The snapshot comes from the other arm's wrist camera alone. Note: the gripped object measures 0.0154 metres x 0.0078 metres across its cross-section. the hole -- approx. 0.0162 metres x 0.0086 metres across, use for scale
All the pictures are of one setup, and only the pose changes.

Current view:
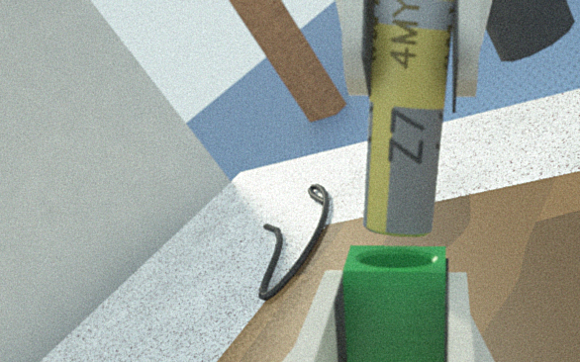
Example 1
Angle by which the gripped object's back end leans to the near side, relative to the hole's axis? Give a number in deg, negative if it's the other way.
-0.9

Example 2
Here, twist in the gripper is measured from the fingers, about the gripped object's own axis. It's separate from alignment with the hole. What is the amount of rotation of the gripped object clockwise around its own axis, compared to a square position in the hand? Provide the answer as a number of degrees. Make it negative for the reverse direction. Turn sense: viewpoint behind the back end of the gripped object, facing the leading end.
-0.6

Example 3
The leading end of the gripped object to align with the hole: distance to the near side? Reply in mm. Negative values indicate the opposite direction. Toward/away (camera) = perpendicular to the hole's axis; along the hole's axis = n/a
+5

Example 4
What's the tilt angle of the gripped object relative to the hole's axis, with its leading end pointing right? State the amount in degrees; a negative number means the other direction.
-5.0
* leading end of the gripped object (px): (397, 231)
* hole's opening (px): (396, 258)
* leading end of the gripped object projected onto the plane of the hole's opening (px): (397, 248)

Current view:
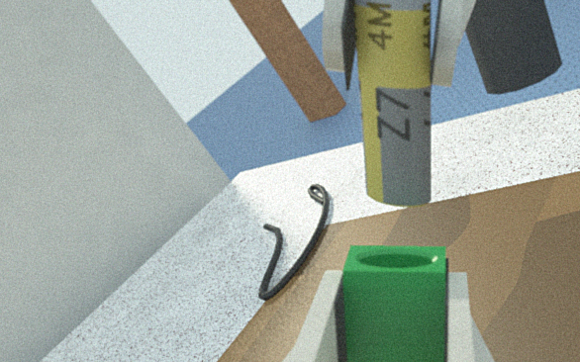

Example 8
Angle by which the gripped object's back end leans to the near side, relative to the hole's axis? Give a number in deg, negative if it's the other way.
+10.7

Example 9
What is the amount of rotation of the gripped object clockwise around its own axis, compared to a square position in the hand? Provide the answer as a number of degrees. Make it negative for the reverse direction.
+12.2

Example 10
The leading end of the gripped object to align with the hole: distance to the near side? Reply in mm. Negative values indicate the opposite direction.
+13

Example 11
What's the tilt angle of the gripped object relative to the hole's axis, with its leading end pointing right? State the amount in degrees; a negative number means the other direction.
+0.9
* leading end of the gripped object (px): (398, 200)
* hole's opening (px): (396, 258)
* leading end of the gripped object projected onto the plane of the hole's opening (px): (399, 234)

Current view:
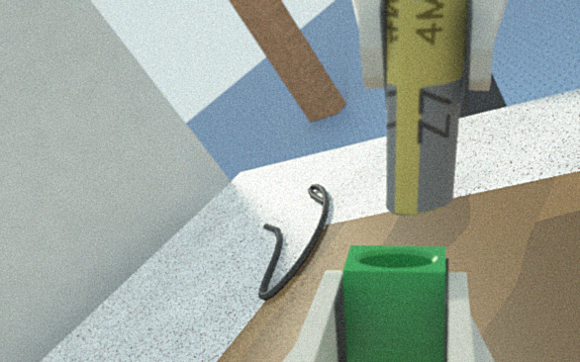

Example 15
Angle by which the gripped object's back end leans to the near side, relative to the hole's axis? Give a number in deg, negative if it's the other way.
+11.0

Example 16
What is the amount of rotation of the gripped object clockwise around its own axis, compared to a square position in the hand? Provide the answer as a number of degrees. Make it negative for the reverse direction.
-27.3

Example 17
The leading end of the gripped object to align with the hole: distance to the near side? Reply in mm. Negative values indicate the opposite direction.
+1

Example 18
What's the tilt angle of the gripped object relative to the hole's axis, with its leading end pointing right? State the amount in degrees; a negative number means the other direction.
-2.0
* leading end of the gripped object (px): (419, 206)
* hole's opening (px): (396, 258)
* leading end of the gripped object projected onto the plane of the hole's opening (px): (419, 256)

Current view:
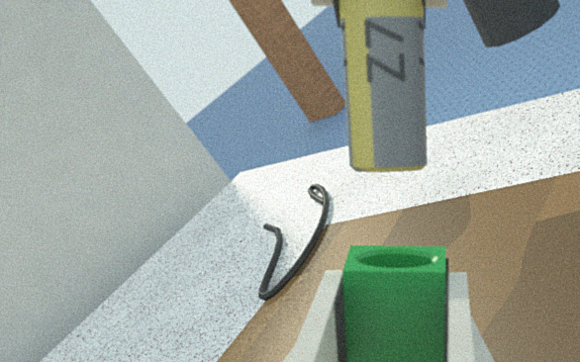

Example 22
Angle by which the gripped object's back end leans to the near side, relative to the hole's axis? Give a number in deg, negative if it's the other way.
-9.8

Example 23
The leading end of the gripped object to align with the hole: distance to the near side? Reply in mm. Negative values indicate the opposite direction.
-6

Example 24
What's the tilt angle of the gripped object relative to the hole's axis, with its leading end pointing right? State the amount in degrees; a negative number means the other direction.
+1.2
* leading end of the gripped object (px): (388, 170)
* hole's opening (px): (396, 258)
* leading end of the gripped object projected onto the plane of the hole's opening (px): (390, 268)

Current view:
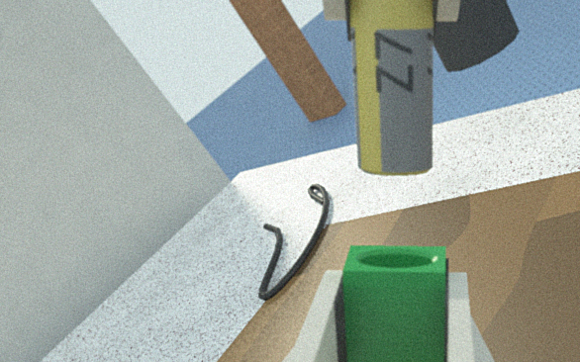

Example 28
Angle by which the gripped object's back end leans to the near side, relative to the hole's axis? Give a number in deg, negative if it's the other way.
+0.3

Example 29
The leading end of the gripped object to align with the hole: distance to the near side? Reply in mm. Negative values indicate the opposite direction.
0

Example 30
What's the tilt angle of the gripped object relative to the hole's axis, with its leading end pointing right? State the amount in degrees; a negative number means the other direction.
+0.3
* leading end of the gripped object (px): (395, 171)
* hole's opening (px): (396, 258)
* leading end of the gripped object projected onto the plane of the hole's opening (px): (396, 258)

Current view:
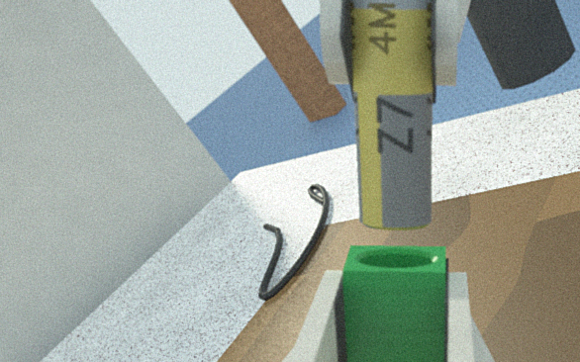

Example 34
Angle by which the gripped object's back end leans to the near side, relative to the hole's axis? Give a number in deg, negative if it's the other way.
0.0

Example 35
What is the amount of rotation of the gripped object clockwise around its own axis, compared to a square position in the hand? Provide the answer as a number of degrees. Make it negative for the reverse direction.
0.0

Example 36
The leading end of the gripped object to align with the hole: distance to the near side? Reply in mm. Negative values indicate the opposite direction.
0

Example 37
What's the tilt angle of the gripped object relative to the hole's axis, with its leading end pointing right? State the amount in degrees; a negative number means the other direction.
0.0
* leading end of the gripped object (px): (395, 225)
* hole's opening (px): (396, 258)
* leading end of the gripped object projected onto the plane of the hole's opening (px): (396, 258)

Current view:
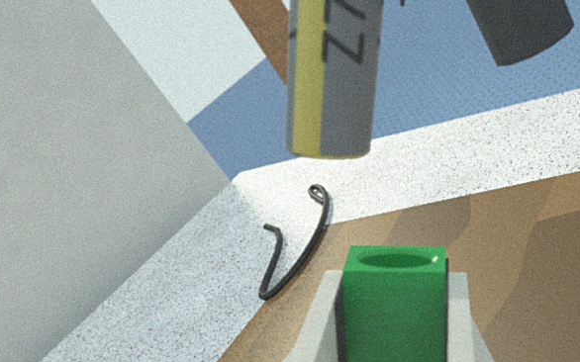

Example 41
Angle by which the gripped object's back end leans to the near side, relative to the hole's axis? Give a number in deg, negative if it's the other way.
+1.4

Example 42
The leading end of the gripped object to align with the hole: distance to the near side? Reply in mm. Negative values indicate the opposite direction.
-16

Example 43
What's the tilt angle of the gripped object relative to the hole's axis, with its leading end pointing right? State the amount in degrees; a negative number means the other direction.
-6.9
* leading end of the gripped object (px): (328, 155)
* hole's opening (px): (396, 258)
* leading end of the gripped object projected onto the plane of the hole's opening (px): (336, 292)

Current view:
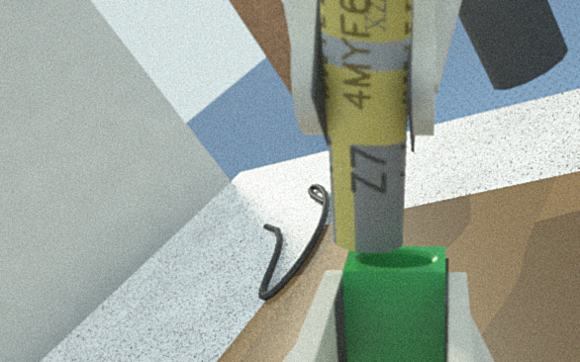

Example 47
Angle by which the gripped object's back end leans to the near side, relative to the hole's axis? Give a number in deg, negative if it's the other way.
+17.7

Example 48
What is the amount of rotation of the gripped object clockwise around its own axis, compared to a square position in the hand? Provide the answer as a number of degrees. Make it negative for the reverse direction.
+0.5

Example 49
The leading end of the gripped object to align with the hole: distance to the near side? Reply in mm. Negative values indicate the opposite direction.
+4

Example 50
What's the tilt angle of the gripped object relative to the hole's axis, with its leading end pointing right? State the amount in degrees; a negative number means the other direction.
-1.7
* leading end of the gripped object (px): (368, 244)
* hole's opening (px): (396, 258)
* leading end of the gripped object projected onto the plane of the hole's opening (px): (368, 251)
